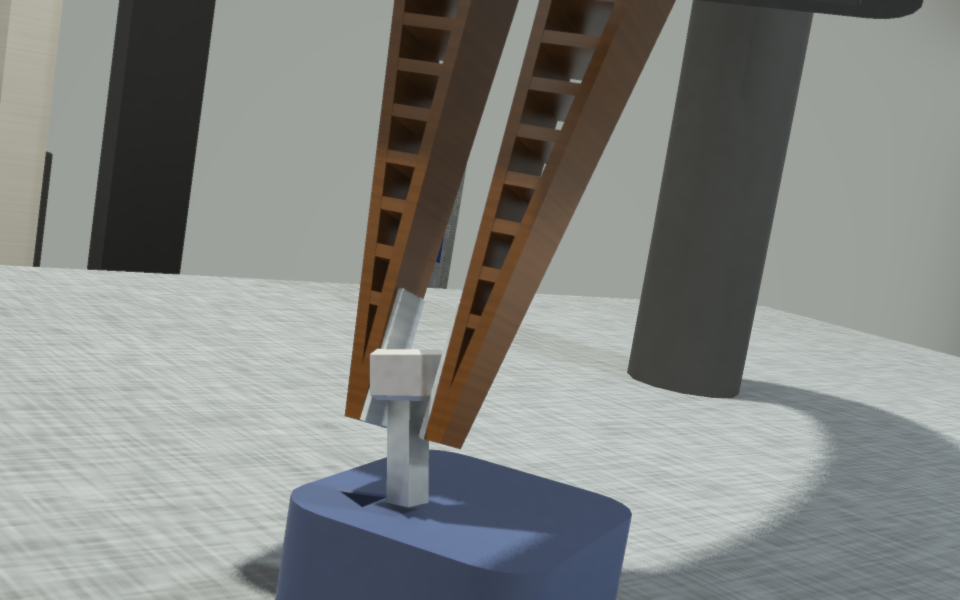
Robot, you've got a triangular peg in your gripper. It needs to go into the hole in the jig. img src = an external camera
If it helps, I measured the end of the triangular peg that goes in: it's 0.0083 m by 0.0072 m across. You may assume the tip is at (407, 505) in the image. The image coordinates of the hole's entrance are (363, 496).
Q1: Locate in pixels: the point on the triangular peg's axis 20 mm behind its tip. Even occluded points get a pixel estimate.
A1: (408, 404)
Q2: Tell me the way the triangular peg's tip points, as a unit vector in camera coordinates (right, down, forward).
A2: [-0.01, 1.00, -0.04]
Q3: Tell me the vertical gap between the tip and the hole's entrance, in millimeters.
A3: 1.1 mm
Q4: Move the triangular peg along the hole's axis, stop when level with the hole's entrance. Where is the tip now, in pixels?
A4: (407, 510)
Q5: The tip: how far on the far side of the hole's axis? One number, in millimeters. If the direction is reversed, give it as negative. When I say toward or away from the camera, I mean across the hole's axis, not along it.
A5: -4.8
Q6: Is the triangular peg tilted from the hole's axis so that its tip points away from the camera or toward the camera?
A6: toward
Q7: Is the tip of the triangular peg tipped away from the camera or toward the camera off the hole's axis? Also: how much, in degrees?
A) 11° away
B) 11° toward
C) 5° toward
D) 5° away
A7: B
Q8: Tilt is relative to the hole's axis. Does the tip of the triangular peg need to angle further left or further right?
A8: Further left
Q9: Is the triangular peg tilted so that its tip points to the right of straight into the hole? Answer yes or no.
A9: yes
